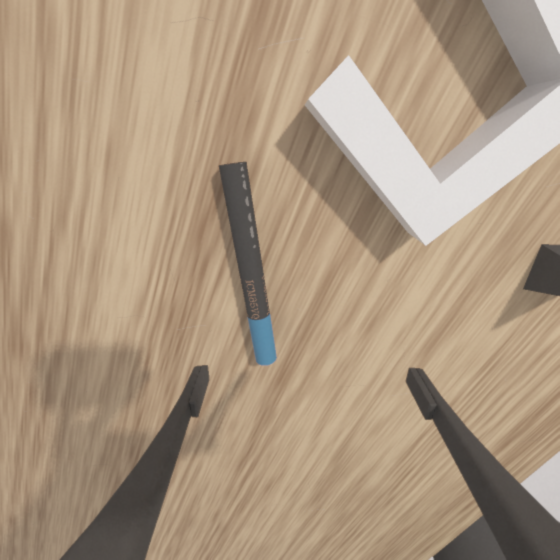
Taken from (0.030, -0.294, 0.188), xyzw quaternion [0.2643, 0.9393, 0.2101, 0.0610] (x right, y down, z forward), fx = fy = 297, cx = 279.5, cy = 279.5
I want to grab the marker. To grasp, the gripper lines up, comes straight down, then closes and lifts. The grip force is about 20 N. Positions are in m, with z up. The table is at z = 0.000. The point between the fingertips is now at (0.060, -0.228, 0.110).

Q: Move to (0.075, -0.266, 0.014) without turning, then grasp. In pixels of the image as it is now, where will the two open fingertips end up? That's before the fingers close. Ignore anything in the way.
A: (185, 225) and (297, 226)

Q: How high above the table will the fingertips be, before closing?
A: 0.014 m

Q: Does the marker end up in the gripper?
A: No.

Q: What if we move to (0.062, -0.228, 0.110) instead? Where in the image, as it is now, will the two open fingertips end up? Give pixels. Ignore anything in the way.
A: (205, 373) and (401, 375)

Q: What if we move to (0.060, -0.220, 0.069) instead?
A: (238, 321) and (379, 322)

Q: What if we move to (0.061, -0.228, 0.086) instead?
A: (219, 331) and (380, 333)

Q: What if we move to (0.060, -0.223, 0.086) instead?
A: (228, 338) and (388, 340)

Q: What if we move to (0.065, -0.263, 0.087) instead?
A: (155, 270) and (335, 272)
